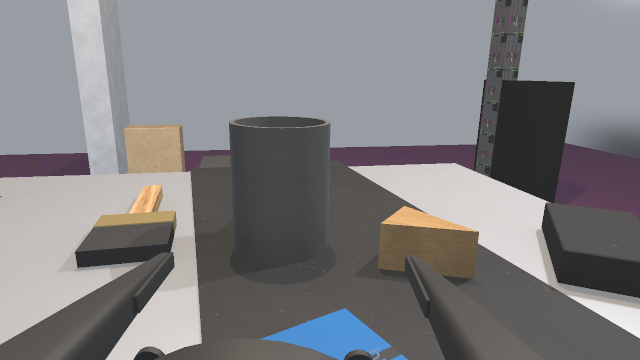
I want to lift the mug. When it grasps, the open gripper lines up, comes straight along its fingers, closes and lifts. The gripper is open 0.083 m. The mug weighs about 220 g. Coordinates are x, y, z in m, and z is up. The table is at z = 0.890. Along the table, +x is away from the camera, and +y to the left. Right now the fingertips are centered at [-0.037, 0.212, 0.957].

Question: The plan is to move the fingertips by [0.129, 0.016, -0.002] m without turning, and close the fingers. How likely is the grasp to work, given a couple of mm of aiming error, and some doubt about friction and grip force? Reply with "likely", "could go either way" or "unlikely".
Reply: unlikely

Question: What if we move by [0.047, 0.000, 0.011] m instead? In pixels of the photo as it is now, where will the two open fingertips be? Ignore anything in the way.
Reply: [207, 191] and [386, 194]
